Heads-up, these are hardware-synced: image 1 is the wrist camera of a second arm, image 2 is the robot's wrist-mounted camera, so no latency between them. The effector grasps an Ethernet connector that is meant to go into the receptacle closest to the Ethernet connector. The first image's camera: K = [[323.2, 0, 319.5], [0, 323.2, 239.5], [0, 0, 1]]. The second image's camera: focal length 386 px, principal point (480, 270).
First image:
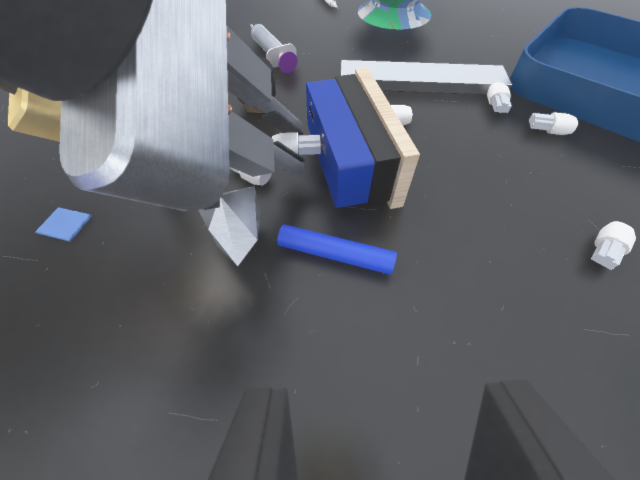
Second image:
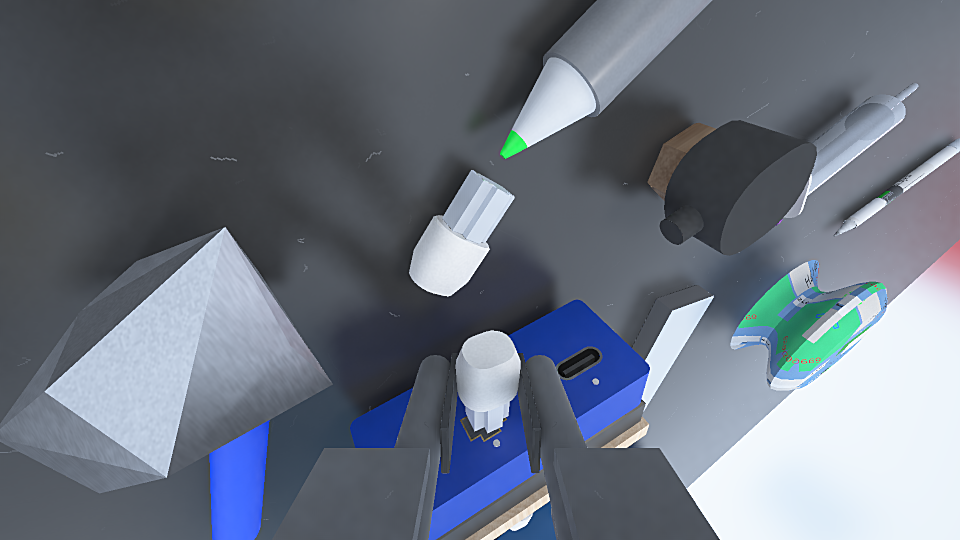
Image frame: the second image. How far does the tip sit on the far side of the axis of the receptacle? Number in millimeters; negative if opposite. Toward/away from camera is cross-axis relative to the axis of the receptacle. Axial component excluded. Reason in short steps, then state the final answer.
The second image: tip at (487, 415), receptacle at (483, 419)
The first image: tip at (320, 144), receptacle at (323, 145)
Let g be the gap along the axis, d the offset away from the second image's camera, and s the offset to the right in the second image
s ≈ 1.6 mm
In the second image it looks 1.0 mm out along the axis: 0.44 g + 0.9 d - 0.01 s = 1.0
In the first image it looks 1.7 mm out along the axis: 0.98 g + 0.15 d + 0.11 s = 1.7
Solving: g = 1.5 mm, d = 0.4 mm
So: 0.4

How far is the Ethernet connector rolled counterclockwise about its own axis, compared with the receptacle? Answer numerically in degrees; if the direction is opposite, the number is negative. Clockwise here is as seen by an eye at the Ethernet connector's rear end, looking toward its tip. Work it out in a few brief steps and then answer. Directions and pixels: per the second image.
Across its tip, its midline runs from (470, 422) to (503, 407)
Matched to the receptacle, that would run from (470, 423) to (503, 407)
So it's rolled about 2° clockwise
So: -2

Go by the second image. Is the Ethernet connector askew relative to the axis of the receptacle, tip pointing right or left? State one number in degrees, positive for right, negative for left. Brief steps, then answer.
Tip at (487, 415)
30 mm back along its center line: (488, 354)
If it were straight, that would be at (471, 362)
The difference has a component of 19.0 px right
At about 3.83 px/mm, that's 19.0 / 3.83 = 5.0 mm
Its rear end leans asin(5.0 / 30) = 10° that way, so its tip points left
So: -10

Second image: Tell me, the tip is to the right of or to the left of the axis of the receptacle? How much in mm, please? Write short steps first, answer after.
Tip at (487, 415), receptacle at (483, 419)
Gap along the axis ≈ 1.5 mm
Pushed straight in, it lands at (487, 417)
Its miss has a component of 5.0 px right
Scale that way ≈ 3.19 px/mm
Offset = 5.0 / 3.19 = 1.6 mm
So: 1.6 mm right
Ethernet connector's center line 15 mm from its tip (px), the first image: (298, 145)
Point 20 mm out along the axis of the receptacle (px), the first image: (294, 150)
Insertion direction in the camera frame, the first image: [0.97, -0.19, 0.13]
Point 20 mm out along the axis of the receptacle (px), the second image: (472, 388)
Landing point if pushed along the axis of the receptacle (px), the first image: (322, 144)
